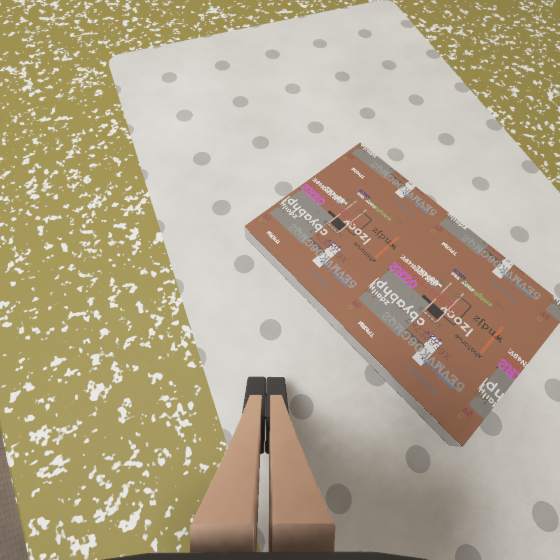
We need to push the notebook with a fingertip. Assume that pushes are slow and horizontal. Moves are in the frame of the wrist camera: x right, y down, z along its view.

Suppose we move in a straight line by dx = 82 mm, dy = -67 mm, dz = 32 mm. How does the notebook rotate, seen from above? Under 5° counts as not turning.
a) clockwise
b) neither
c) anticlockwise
b
